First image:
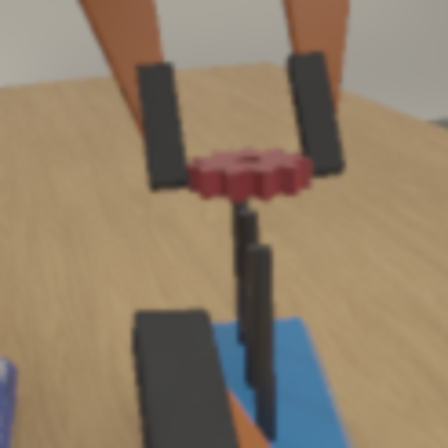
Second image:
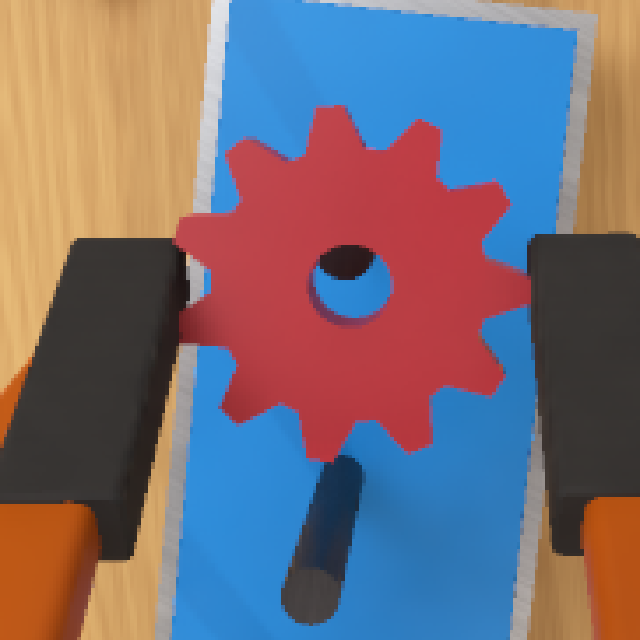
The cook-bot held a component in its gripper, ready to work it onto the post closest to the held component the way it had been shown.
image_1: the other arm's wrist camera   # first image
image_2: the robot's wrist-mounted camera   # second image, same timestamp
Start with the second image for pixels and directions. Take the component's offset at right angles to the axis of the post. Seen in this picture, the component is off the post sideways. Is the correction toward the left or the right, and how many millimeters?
Toward the left, 2.0 mm

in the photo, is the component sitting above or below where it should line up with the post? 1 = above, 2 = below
2

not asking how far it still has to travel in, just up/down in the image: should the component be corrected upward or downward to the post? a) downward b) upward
b
